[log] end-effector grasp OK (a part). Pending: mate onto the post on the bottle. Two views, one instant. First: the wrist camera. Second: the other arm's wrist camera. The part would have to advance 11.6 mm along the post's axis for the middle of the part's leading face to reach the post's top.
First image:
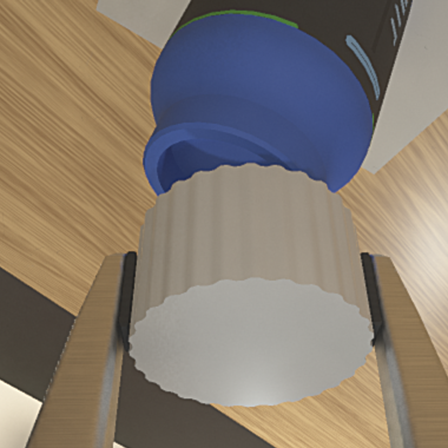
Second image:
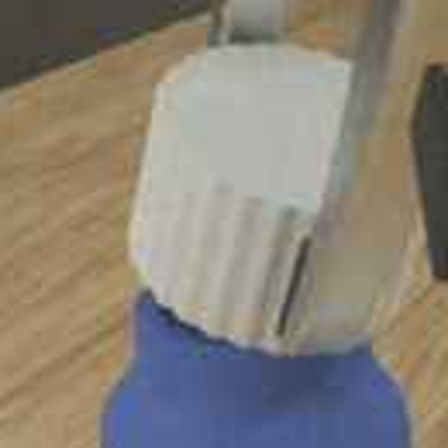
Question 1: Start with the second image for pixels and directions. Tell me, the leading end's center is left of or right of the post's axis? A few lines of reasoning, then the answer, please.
Leading end at (266, 257), post at (252, 300)
Gap along the axis ≈ 11.6 mm
Pushed straight on, it lands at (267, 320)
Its miss has a component of 14.6 px right
Scale that way ≈ 5.75 px/mm
Offset = 14.6 / 5.75 = 2.5 mm
=> Right
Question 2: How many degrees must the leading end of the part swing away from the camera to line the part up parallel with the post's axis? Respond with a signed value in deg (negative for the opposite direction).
-16
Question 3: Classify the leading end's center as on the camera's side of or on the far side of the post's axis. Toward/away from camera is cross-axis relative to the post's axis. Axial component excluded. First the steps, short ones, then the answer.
The second image: leading end at (266, 257), post at (252, 300)
The first image: leading end at (248, 243), post at (227, 193)
Let g be the gap along the axis, d the offset away from the second image's camera, and s the offset to the right in the second image
s ≈ 2.5 mm
In the second image it looks 7.2 mm out along the axis: 0.91 g + 0.41 d = 7.2
In the first image it looks 8.6 mm across the axis (right is positive): -1.0 d + 0.03 s = 8.6
Solving: g = 11.8 mm, d = -8.5 mm
=> Camera's side
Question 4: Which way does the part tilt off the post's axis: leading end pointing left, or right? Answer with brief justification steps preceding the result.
Leading end at (266, 257)
20 mm back along its center line: (292, 162)
If it were straight, that would be at (264, 144)
The difference has a component of 26.9 px right
At about 6.14 px/mm, that's 26.9 / 6.14 = 4.4 mm
Its back end leans asin(4.4 / 20) = 13° that way, so its leading end points left
=> Left
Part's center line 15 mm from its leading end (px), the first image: (250, 298)
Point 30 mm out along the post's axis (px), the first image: (181, 302)
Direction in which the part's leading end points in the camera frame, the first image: [-0.05, -0.79, 0.60]
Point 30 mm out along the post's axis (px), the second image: (249, 138)
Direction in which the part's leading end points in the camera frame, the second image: [-0.19, 0.82, 0.55]
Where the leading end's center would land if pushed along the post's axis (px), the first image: (264, 203)
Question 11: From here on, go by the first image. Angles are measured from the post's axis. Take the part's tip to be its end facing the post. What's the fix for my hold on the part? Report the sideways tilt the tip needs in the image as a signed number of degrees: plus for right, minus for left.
17°
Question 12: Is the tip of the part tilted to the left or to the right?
The tip is tilted to the left.
